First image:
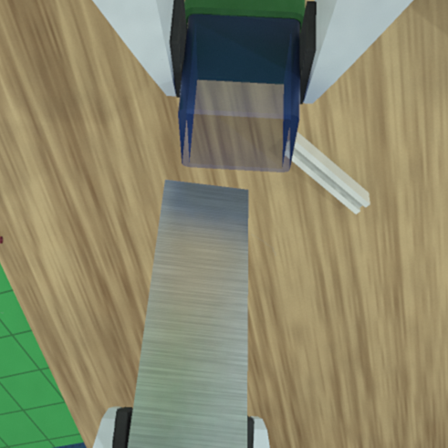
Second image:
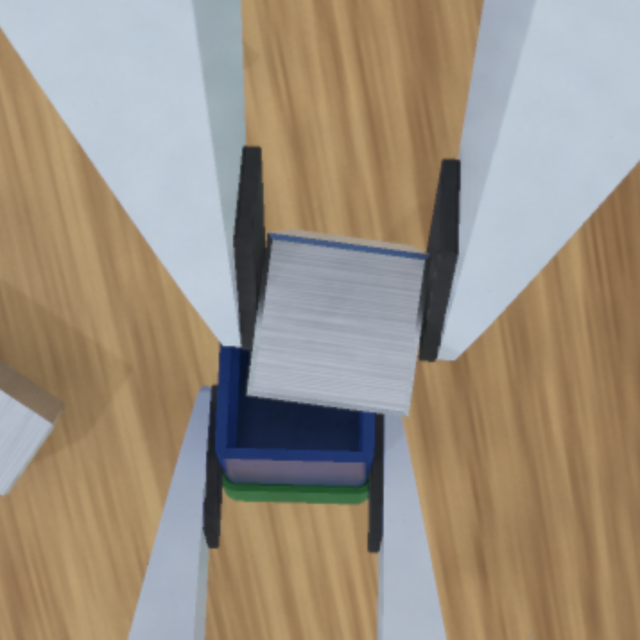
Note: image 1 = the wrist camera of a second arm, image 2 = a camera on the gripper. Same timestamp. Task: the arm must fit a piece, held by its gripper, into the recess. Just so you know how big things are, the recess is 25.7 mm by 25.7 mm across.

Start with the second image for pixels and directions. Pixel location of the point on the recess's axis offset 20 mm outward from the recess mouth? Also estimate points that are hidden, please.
(295, 358)
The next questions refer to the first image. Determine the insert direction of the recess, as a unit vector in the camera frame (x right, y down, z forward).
[0.06, -0.85, 0.53]
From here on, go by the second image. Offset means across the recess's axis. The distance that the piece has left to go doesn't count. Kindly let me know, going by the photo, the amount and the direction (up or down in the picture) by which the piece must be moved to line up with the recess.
Down, 13.1 mm
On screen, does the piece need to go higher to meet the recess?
No
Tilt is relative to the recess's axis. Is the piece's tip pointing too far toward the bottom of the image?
No
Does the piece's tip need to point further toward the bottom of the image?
Yes
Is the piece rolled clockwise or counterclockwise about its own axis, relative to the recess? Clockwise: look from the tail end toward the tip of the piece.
Clockwise
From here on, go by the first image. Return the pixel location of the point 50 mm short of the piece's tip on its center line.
(189, 382)
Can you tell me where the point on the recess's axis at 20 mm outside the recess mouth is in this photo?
(233, 212)
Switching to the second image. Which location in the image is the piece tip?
(343, 296)
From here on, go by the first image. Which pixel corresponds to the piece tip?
(202, 211)
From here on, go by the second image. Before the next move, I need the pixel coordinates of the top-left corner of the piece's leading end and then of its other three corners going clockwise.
(296, 234), (405, 249), (390, 357), (282, 342)
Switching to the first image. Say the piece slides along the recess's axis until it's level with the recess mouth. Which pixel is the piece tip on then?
(205, 165)
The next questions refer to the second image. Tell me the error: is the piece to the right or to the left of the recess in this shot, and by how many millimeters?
To the right, 8.6 millimeters
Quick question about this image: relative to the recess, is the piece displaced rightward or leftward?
It's displaced rightward.
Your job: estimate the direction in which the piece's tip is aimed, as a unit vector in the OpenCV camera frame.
[0.01, -0.12, 0.99]
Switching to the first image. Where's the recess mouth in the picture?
(237, 142)
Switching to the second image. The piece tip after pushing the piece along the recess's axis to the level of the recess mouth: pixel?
(342, 316)
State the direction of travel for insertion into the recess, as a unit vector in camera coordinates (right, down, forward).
[-0.01, 0.21, 0.98]
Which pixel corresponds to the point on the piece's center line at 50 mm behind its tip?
(340, 314)
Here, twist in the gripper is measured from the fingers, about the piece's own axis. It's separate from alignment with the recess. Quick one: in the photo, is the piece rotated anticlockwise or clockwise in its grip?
It's rotated clockwise in its grip.
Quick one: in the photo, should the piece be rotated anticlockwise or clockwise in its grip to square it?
It should be rotated anticlockwise in its grip.
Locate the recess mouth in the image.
(296, 383)
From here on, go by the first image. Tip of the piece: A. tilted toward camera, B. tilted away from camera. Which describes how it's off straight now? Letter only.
B
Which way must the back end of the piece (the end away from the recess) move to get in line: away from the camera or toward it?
Away from the camera
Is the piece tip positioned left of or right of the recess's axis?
Left
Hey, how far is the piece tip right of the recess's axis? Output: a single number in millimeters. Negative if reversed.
-7.9
